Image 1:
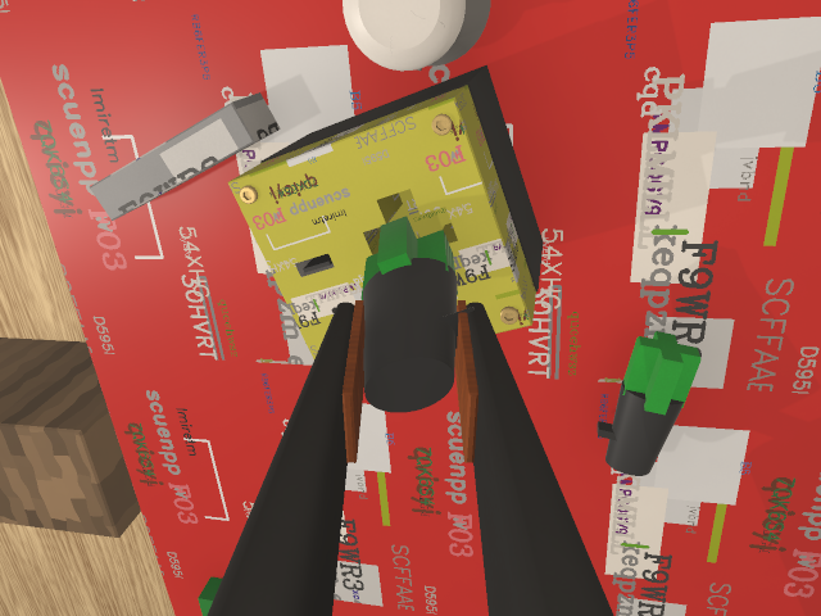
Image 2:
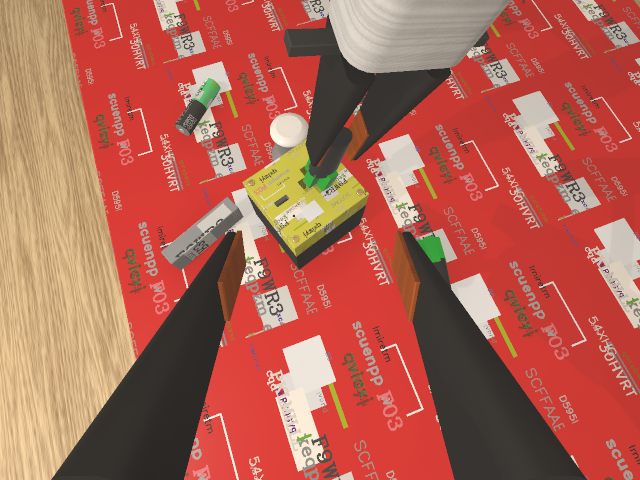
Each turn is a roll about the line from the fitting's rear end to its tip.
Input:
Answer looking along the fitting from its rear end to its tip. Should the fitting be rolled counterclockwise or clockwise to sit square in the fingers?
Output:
Clockwise
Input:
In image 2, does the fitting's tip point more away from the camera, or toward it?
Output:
Away
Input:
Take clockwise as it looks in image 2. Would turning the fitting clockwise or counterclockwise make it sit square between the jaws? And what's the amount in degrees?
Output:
Clockwise, 22 degrees
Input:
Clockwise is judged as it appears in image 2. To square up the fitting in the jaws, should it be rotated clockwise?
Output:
Yes
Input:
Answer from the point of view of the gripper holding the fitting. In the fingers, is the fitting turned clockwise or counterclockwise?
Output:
Counterclockwise
